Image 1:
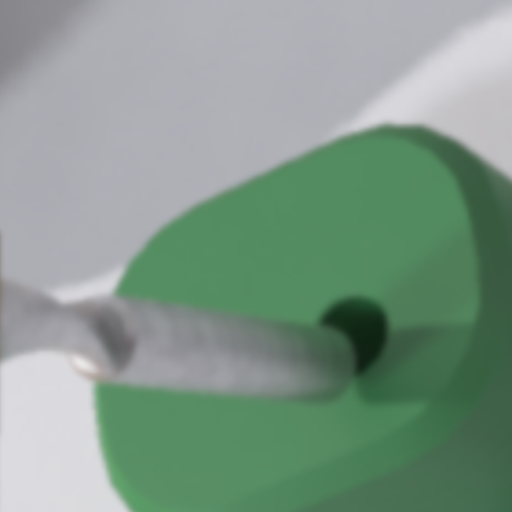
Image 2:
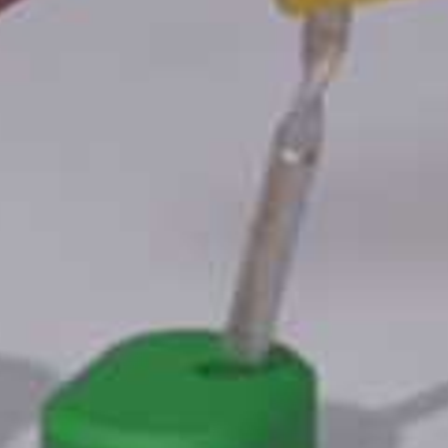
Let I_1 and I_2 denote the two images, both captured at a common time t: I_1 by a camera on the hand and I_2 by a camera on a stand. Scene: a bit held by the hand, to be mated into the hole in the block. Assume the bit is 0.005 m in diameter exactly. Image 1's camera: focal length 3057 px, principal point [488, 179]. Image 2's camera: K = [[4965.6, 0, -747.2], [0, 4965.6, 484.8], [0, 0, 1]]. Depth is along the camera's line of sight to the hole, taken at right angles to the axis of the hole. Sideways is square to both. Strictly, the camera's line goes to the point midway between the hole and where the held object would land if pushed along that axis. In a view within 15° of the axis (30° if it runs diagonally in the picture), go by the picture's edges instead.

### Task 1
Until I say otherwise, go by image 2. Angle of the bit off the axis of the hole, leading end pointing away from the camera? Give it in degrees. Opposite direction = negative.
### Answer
+7
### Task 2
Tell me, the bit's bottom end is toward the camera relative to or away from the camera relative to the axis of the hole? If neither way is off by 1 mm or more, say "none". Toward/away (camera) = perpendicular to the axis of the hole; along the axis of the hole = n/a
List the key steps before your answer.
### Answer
Image 2: leading end at [242, 356], hole at [223, 368]
Image 1: leading end at [325, 366], hole at [349, 336]
Let g be the gap along the axis, d the offset away from image 2's camera, and s the offset to the right in image 2
s ≈ 2.0 mm
In image 2 it looks 1.3 mm out along the axis: 0.93 g + 0.38 d = 1.3
In image 1 it looks 2.5 mm across the axis (down is positive): -0.95 d + 0.32 s = 2.5
Solving: g = 2.2 mm, d = -2.0 mm
Final answer: Toward
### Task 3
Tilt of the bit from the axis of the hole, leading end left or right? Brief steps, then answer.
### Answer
Leading end at [242, 356]
30 mm back along its center line: [305, 110]
If it were straight, that would be at [239, 91]
The difference has a component of 65.7 px right
At about 9.76 px/mm, that's 65.7 / 9.76 = 6.7 mm
Its rear end leans asin(6.7 / 30) = 13° that way, so its leading end points left
Final answer: Left
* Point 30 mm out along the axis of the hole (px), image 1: [67, 170]
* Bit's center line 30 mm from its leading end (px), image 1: [51, 331]
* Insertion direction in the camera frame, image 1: [0.50, 0.36, 0.79]
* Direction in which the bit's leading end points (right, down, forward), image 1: [0.46, 0.12, 0.88]
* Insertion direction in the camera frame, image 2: [0.09, 0.92, 0.39]
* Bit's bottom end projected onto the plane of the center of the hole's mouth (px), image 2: [242, 375]
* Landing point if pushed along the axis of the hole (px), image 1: [343, 377]
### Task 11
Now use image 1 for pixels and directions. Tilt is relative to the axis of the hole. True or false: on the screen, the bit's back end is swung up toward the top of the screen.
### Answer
False
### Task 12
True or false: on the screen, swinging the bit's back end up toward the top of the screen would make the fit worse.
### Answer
False
